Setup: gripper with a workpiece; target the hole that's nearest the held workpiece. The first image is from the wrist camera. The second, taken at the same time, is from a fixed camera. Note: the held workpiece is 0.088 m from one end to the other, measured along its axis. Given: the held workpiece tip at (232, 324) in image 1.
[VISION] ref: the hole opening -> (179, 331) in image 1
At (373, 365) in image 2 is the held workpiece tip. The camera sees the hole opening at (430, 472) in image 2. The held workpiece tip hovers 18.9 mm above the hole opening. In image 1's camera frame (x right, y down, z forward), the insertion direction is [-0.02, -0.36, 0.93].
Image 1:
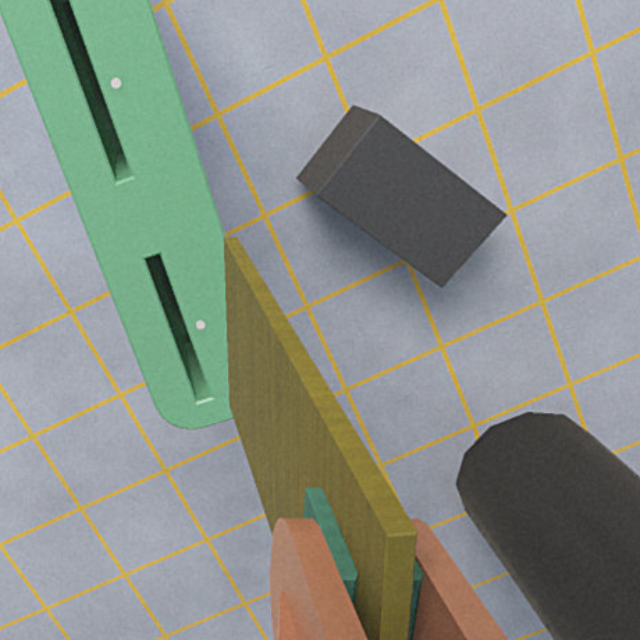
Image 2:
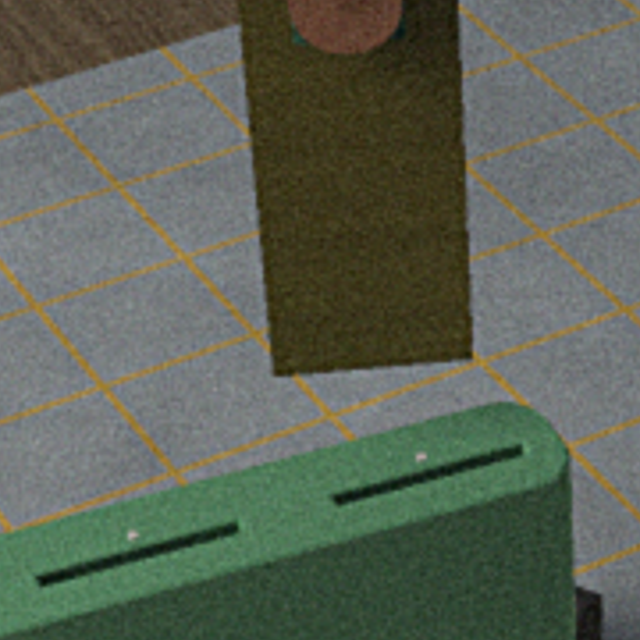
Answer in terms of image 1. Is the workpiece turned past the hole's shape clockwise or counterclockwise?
clockwise
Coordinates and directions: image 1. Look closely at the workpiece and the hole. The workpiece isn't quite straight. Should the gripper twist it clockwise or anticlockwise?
anticlockwise
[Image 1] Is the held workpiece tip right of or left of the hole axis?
right
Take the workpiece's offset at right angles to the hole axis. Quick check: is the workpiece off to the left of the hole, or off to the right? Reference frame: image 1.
It's off to the right.
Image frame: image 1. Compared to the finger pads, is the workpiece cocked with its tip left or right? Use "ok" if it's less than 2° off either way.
left
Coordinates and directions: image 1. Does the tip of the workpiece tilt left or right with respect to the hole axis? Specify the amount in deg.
1° left
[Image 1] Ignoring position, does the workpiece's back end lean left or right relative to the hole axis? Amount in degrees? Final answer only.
1° right
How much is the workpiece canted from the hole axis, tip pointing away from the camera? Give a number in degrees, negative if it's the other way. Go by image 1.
-1
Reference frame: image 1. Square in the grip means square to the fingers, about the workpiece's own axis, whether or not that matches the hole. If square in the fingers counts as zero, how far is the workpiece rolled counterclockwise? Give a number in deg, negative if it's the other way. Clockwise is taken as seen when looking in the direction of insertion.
4
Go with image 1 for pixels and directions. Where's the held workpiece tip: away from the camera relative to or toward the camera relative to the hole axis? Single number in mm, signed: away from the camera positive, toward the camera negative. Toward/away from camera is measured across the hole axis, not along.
-6.6
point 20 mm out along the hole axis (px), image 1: (186, 369)
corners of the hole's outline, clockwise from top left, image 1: (144, 259), (160, 254), (211, 398), (197, 402)
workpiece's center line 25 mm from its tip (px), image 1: (257, 382)
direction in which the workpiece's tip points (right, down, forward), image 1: [-0.04, -0.38, 0.93]
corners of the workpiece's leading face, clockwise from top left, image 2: (272, 370), (472, 352), (473, 360), (273, 378)
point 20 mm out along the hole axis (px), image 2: (424, 386)
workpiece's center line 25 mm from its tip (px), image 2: (365, 250)
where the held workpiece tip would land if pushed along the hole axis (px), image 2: (380, 446)
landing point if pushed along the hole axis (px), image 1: (220, 293)
